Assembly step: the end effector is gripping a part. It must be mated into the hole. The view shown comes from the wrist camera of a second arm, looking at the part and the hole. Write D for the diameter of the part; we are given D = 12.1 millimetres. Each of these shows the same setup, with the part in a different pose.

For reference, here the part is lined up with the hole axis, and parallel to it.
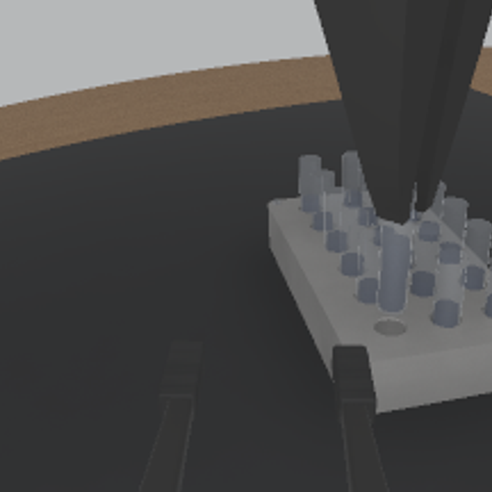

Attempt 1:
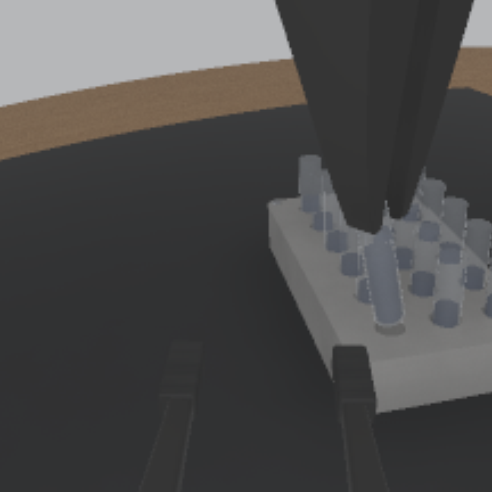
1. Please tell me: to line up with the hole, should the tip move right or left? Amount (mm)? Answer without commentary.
Right, 0.3 mm

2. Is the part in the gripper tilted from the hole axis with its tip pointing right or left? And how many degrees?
Right, 12°

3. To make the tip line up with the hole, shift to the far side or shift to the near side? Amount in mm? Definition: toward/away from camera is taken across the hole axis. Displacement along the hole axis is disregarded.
Far side, 13.3 mm

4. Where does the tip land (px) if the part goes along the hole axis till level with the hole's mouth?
[387, 345]

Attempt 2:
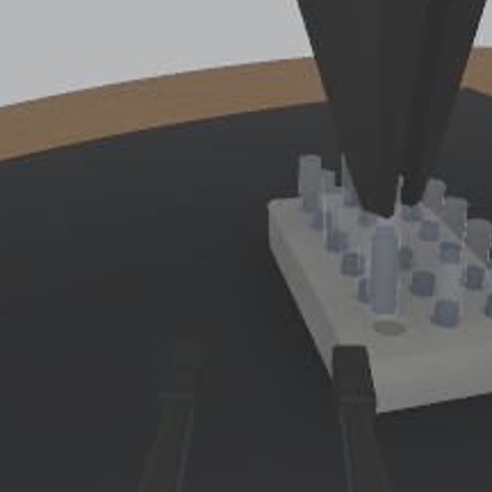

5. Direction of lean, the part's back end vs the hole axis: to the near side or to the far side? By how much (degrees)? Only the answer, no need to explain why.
Far side, 13°

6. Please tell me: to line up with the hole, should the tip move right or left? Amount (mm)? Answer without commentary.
Right, 3.3 mm

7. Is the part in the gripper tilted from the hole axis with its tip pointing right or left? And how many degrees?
Right, 2°

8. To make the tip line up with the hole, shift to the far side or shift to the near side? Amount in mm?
Far side, 5.7 mm

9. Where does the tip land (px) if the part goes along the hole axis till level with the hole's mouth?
[381, 333]

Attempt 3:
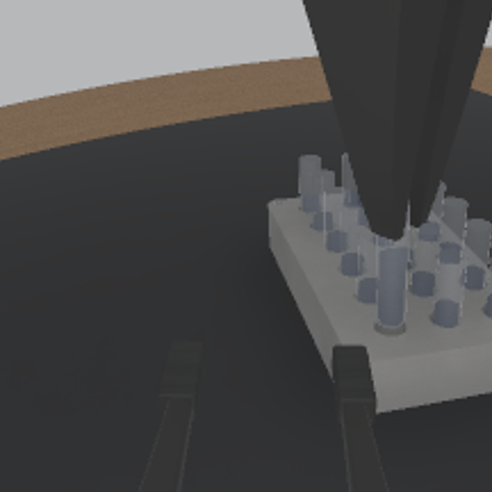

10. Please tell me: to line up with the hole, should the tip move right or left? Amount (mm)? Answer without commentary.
0.0 mm

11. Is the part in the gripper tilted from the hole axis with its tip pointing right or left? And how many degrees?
Right, 2°

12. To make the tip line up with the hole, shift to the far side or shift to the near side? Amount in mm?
Near side, 0.1 mm

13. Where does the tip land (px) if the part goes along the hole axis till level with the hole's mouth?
[390, 326]

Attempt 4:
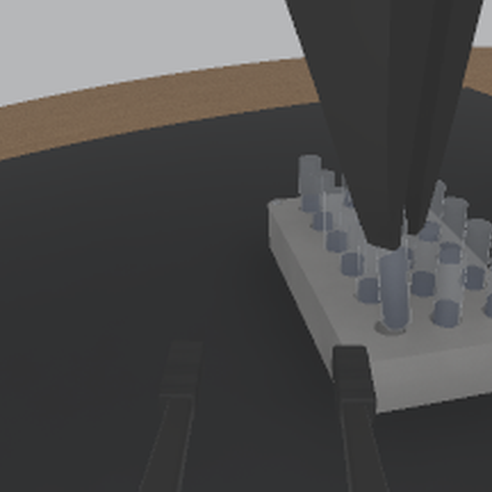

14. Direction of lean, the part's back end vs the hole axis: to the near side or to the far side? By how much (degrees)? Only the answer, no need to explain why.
Near side, 7°

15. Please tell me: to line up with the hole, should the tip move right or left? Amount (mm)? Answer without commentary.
Left, 2.4 mm

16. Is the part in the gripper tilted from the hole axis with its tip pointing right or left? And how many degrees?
Right, 6°

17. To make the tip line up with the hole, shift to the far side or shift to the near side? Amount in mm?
Near side, 1.5 mm

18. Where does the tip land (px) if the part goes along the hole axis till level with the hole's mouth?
[396, 325]

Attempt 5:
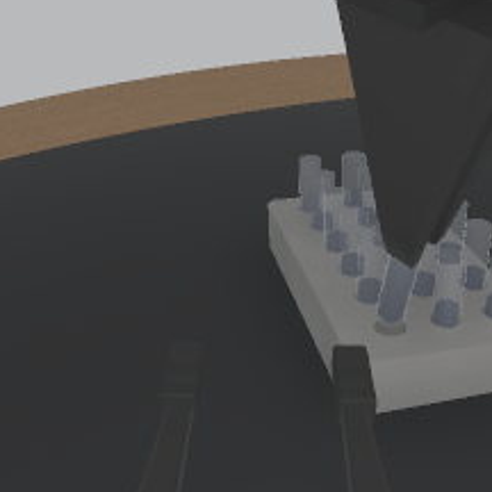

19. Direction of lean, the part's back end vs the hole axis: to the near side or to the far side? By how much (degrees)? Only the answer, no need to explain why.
Near side, 18°

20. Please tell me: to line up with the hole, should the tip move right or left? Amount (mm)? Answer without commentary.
Right, 0.5 mm

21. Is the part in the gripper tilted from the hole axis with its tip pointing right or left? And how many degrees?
Left, 7°

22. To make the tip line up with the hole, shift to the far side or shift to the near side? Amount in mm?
Near side, 2.3 mm

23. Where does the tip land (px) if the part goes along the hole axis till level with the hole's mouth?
[389, 323]

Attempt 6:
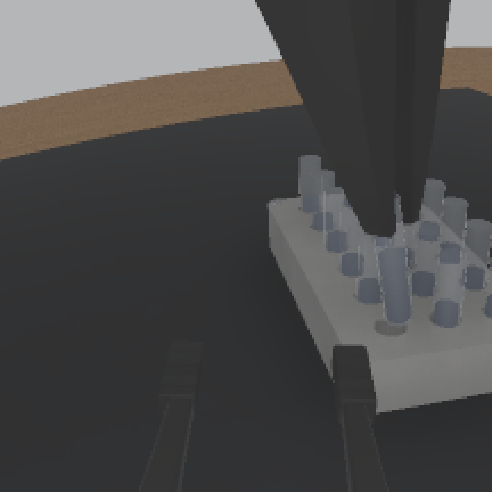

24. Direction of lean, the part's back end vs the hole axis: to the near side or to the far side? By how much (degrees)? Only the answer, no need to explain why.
0°

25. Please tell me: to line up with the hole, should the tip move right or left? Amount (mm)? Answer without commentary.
Left, 3.6 mm

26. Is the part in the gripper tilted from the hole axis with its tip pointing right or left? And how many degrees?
Right, 10°

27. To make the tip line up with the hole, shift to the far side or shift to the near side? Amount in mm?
Near side, 4.5 mm

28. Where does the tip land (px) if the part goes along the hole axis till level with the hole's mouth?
[399, 321]

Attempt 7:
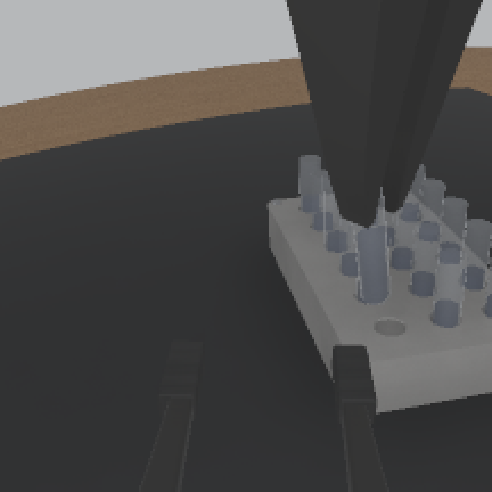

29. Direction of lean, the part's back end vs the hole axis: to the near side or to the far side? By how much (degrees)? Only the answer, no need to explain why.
Near side, 13°

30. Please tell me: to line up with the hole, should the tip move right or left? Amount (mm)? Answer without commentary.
Right, 6.4 mm

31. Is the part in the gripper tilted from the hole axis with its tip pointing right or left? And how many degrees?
Right, 6°

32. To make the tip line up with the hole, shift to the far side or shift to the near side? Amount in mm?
Near side, 1.4 mm

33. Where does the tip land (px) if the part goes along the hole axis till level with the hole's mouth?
[374, 323]
